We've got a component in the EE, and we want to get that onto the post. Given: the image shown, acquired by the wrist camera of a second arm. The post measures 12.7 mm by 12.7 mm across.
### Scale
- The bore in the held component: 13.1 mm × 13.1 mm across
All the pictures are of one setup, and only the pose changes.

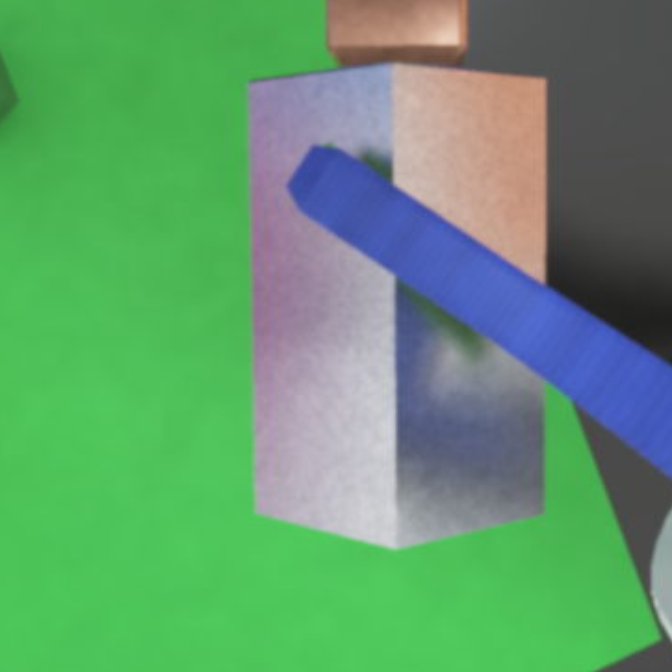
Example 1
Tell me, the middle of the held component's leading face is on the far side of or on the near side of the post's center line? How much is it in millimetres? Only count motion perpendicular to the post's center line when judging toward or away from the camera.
0.0 mm
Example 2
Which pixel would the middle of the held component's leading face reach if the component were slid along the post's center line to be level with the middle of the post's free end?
(398,74)

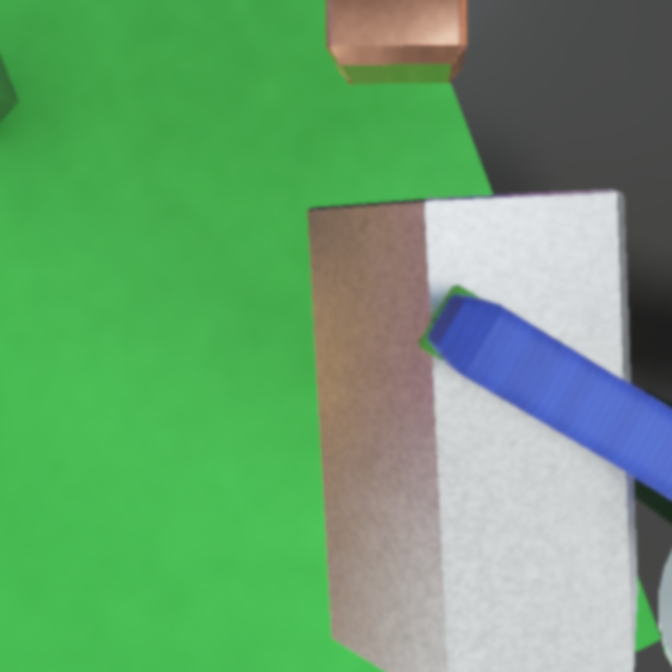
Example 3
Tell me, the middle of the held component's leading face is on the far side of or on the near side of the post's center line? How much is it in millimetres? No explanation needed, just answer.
4.7 mm to the near side
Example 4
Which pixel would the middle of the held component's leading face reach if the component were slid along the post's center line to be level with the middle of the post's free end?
(471,63)

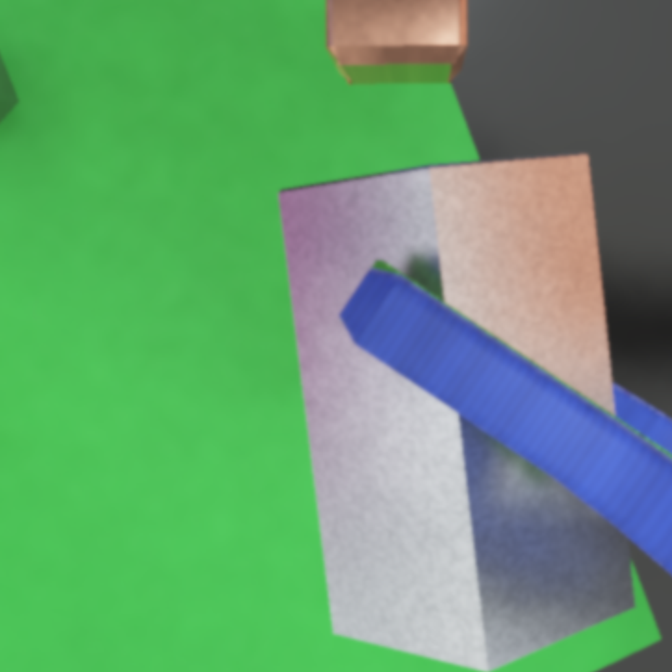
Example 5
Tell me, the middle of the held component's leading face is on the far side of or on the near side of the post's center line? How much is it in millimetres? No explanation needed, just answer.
3.3 mm to the near side
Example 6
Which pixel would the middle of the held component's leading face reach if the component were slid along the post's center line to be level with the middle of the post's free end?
(431,67)

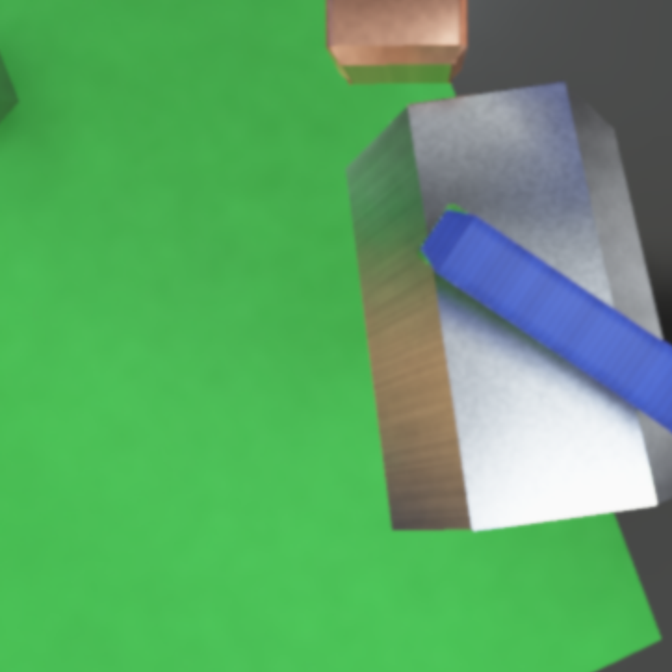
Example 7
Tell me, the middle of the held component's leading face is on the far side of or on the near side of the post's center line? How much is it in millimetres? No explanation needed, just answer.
11.2 mm to the far side
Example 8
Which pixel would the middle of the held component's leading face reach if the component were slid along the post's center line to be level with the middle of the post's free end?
(478,92)

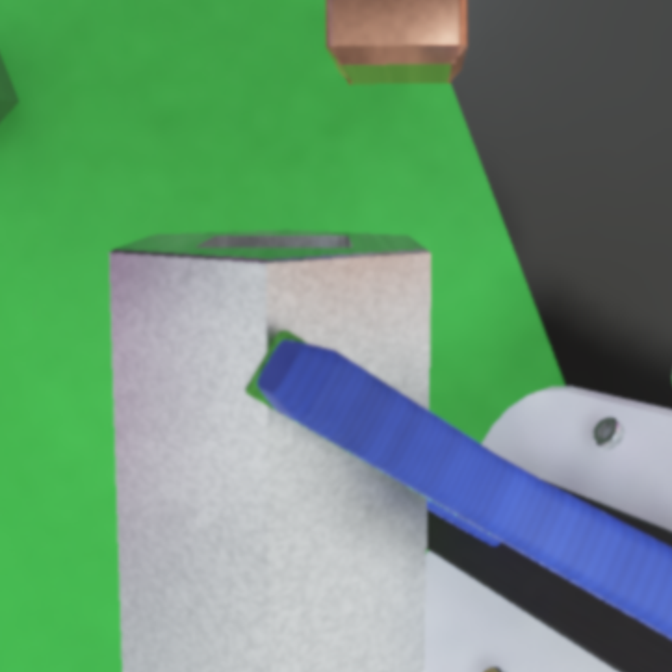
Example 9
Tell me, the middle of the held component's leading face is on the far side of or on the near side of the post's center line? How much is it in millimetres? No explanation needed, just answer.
4.4 mm to the near side
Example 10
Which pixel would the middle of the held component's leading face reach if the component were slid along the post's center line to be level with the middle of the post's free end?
(276,64)

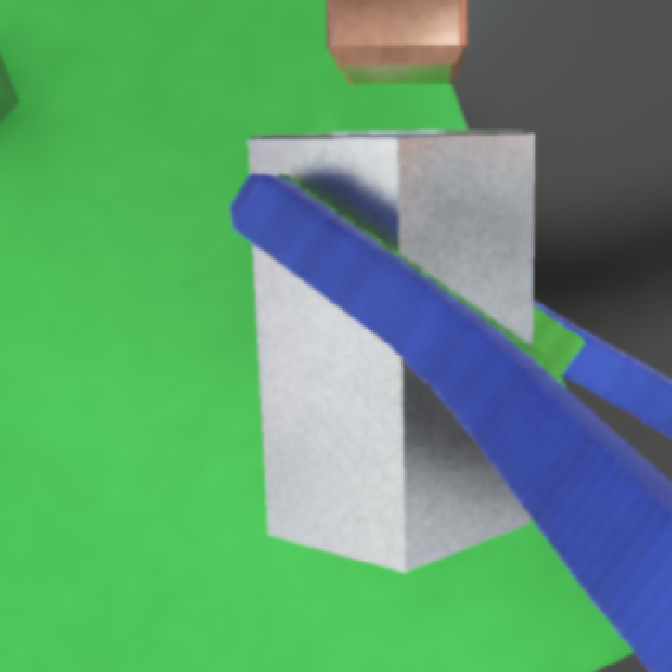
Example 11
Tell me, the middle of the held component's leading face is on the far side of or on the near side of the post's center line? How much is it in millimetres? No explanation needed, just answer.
2.2 mm to the far side
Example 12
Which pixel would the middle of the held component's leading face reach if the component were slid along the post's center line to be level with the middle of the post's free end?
(388,78)

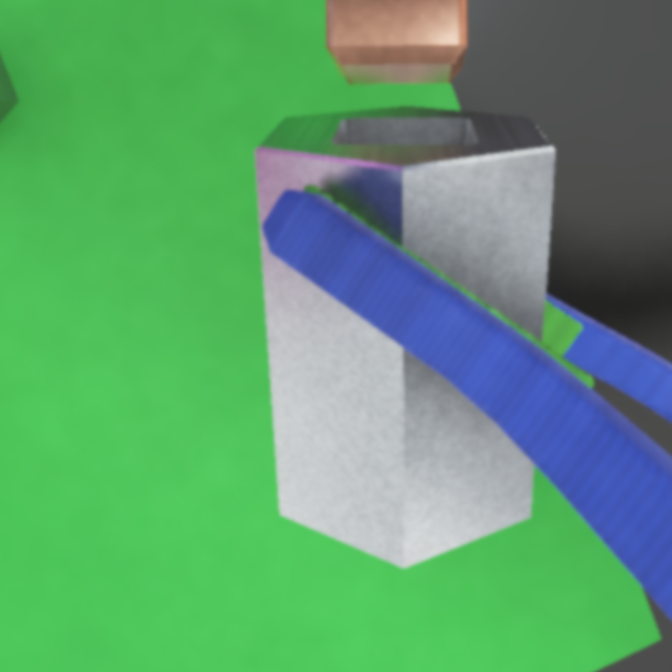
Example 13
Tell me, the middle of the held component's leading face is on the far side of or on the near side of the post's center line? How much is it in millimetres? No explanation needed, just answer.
1.4 mm to the near side
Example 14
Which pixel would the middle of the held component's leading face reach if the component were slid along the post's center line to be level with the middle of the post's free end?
(405,71)

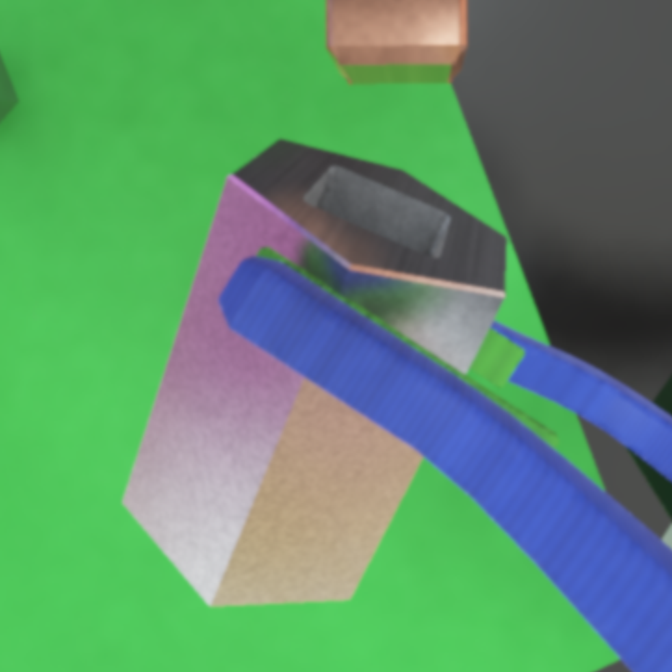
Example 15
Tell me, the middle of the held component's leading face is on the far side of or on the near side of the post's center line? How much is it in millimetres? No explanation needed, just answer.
2.4 mm to the near side
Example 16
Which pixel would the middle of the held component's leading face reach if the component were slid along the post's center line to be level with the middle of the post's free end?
(380,69)
